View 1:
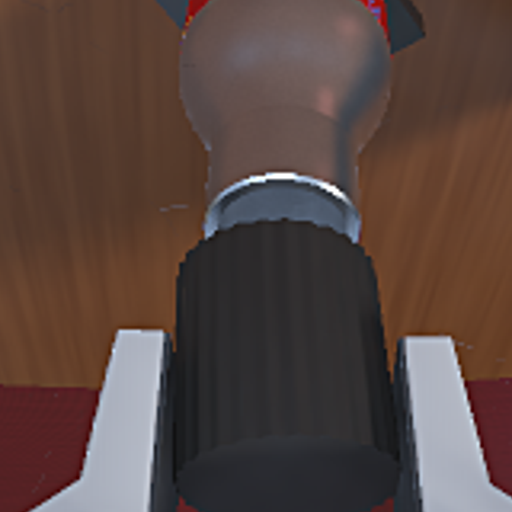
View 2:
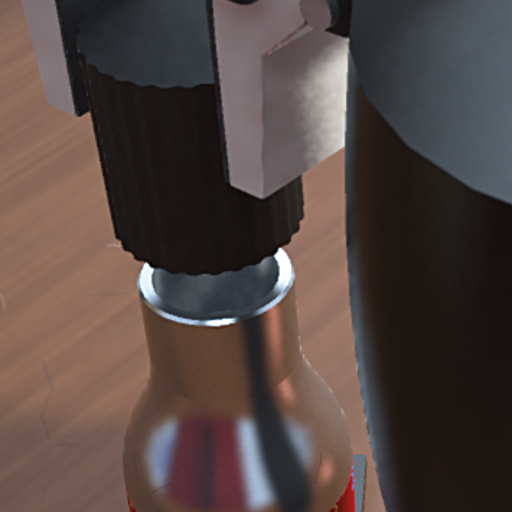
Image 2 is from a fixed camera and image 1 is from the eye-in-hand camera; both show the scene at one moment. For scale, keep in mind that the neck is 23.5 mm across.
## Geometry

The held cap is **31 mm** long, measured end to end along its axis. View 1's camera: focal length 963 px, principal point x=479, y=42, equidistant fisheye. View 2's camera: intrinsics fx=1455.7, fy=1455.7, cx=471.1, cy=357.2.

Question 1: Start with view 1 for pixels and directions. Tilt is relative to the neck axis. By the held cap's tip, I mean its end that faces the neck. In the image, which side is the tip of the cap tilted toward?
Left

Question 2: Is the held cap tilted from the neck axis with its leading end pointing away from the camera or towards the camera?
towards

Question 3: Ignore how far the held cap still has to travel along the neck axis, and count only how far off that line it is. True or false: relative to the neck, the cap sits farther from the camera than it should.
False

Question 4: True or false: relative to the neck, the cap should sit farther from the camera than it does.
True

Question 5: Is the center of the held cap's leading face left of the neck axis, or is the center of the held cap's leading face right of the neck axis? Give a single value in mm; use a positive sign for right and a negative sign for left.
-1

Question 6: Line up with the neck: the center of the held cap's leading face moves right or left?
right
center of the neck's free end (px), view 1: x=282, y=233
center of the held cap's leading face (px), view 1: x=276, y=282
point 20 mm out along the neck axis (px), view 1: x=283, y=343
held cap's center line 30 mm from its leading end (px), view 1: x=288, y=477
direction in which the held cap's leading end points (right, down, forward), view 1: [-0.17, -0.64, 0.75]
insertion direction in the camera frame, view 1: [-0.14, -0.59, 0.79]
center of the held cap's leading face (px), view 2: x=209, y=213
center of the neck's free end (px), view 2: x=215, y=273
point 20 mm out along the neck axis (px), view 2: x=202, y=161
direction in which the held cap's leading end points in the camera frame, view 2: [-0.02, 0.72, 0.70]
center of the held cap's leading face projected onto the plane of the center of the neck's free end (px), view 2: x=216, y=269
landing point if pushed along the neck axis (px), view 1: x=277, y=229
